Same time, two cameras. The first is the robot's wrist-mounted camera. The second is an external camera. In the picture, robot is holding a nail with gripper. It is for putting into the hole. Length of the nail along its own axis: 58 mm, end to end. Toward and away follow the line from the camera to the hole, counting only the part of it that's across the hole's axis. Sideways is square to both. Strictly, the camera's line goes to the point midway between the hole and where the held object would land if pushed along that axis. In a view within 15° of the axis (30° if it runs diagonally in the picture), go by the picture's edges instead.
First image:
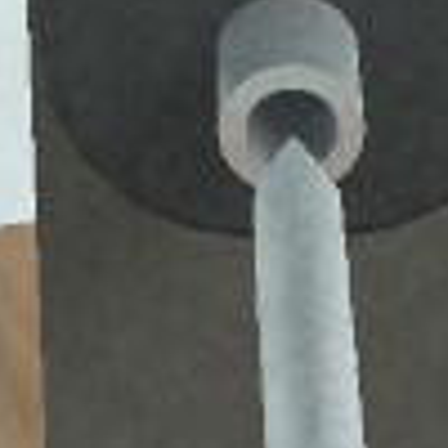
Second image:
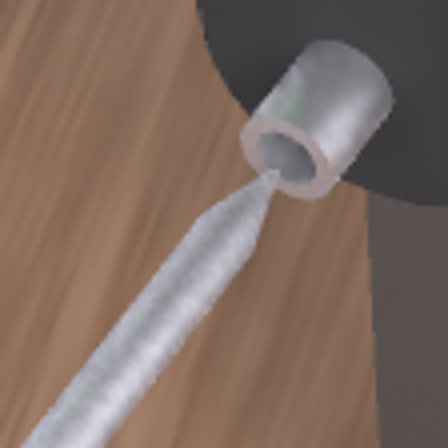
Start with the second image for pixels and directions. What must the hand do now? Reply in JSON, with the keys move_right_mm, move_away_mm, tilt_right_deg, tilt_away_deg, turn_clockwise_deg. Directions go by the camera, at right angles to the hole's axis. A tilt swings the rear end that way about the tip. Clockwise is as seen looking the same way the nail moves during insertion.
{"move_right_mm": 0.1, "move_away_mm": 0.1, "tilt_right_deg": 0, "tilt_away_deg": 0, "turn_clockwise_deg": 0}
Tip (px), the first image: (292, 142)
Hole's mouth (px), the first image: (291, 130)
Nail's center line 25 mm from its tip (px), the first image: (311, 402)
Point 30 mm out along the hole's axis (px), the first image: (309, 446)
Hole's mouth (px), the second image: (286, 158)
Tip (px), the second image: (275, 171)
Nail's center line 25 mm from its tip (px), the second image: (84, 418)
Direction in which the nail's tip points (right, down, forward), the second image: [0.46, -0.64, 0.62]
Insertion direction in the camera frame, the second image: [0.47, -0.64, 0.61]
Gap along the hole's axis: 1.6 mm
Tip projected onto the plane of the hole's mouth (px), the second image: (286, 156)
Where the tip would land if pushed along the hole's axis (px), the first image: (291, 127)
